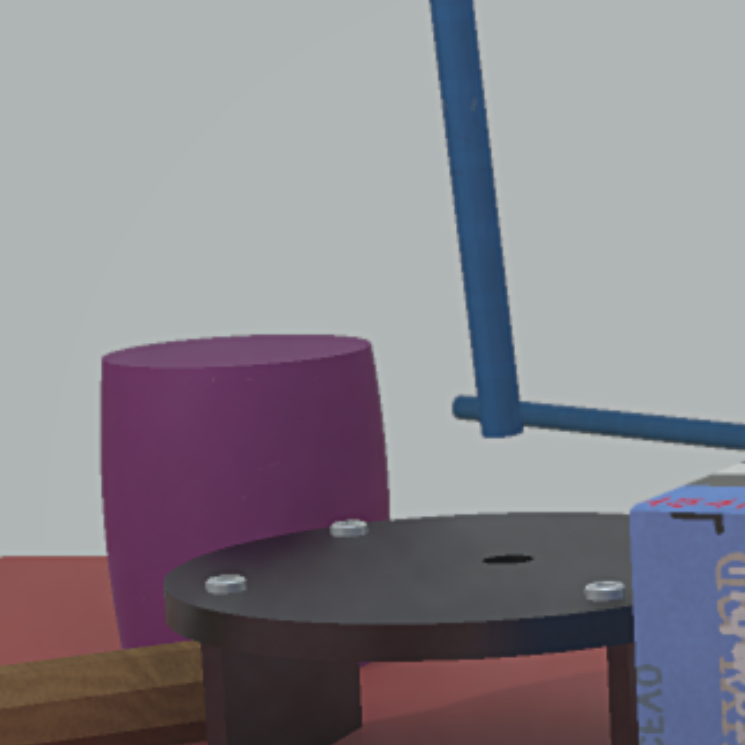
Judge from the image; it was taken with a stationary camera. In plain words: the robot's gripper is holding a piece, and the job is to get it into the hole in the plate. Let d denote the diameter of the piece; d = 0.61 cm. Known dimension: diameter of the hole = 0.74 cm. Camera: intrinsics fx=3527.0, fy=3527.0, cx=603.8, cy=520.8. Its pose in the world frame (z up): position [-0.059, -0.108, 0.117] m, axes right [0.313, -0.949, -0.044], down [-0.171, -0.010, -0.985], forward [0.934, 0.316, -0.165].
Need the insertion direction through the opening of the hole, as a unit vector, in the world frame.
[0.00, 0.00, -1.00]

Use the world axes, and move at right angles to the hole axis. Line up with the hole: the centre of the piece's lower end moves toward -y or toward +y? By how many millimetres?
3.9 mm -y

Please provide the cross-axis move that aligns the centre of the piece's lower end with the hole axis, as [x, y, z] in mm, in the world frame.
[-11.0, -3.9, 0.0]

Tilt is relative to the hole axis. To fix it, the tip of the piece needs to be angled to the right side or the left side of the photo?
It needs to be angled to the left side.

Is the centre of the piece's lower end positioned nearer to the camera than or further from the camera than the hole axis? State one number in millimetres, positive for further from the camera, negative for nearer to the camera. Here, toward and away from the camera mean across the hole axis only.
11.6

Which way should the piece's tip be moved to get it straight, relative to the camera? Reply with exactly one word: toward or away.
toward

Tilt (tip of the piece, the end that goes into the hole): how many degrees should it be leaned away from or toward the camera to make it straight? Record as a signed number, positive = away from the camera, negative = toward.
-5°
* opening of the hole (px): (507, 559)
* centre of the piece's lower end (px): (502, 433)
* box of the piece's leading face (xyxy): [481, 427, 523, 438]
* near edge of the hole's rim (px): (508, 564)
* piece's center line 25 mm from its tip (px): (482, 262)
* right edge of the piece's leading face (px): (523, 430)
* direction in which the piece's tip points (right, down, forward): [0.11, 0.96, 0.25]
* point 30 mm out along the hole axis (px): (497, 349)
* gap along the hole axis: 16.4 mm
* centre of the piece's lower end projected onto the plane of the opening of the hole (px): (508, 545)
